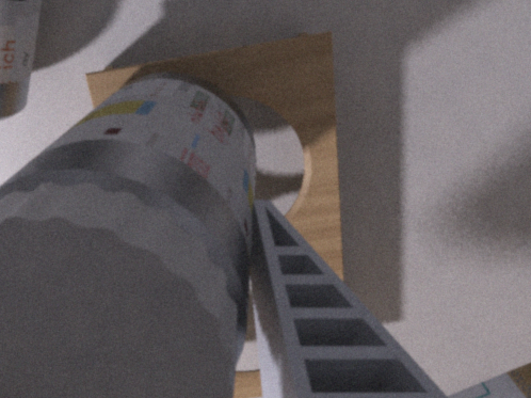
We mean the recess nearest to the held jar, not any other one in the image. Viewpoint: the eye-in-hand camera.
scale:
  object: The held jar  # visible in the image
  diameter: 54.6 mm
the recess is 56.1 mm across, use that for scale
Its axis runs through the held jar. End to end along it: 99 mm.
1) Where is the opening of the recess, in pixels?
[224, 175]
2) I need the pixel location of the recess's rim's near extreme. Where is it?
[219, 96]
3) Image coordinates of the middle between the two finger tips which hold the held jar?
[126, 225]
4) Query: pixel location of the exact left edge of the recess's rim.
[145, 182]
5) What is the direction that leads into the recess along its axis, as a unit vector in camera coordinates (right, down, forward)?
[0.00, -0.40, 0.91]
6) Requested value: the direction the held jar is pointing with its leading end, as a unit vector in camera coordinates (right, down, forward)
[0.15, -0.38, 0.91]
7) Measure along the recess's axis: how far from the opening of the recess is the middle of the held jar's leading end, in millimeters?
5.4 mm
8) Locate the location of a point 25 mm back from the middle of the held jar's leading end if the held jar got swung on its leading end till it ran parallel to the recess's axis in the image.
[171, 184]
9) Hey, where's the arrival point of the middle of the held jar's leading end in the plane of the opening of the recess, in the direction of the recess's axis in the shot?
[173, 148]
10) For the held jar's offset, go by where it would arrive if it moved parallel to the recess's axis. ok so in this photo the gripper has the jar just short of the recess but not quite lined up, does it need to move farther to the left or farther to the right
farther to the right
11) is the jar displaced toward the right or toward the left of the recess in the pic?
toward the left
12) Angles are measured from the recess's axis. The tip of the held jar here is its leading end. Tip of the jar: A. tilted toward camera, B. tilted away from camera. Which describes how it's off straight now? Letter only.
B
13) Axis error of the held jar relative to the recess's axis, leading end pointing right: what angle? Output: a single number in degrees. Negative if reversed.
9
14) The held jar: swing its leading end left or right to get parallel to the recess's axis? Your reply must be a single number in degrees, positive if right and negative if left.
-9
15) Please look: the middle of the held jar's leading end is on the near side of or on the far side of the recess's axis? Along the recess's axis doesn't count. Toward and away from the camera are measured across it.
Near side
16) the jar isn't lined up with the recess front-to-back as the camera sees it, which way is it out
forward, toward the camera
